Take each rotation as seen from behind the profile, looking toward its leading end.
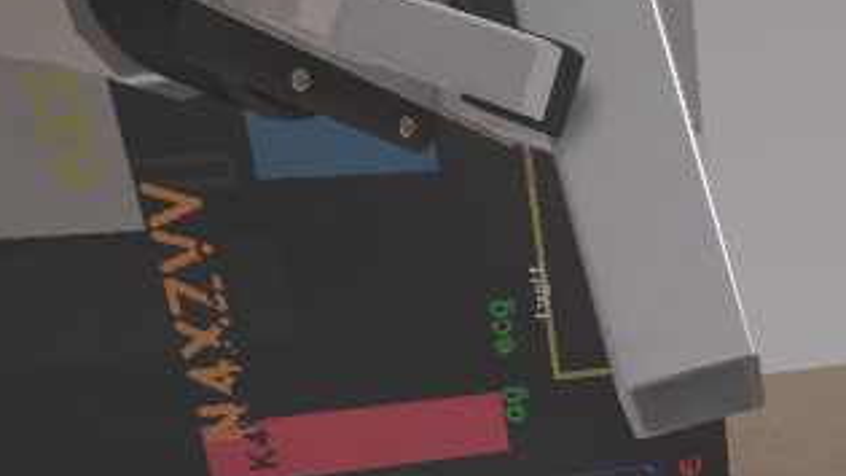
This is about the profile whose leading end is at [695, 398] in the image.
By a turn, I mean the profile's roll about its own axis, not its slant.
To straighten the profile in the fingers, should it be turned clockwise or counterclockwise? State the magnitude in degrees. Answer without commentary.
Clockwise, 28 deg
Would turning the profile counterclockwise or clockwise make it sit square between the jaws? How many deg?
Clockwise, 28 deg
